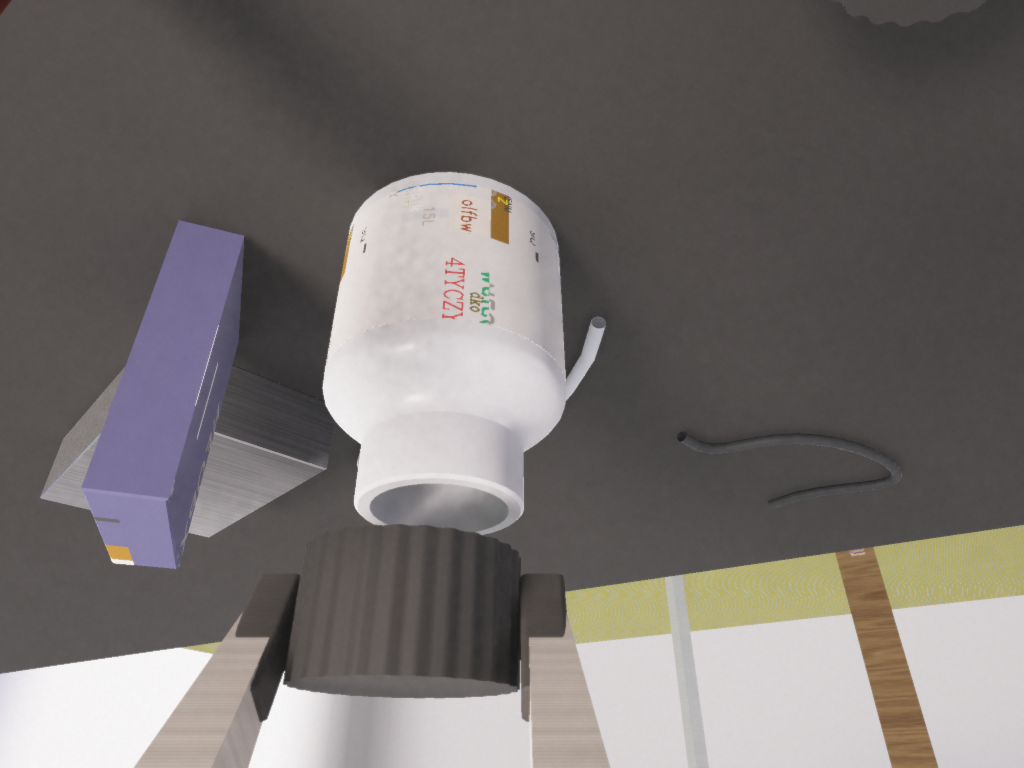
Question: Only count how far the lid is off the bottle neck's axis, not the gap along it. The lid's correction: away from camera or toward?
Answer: Away from the camera.
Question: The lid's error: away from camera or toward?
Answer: Toward the camera.
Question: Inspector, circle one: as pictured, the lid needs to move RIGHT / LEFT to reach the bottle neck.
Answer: Right
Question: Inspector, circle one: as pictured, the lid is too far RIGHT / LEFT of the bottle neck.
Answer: Left
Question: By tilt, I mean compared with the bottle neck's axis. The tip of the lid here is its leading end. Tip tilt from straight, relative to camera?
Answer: 2° toward the camera.
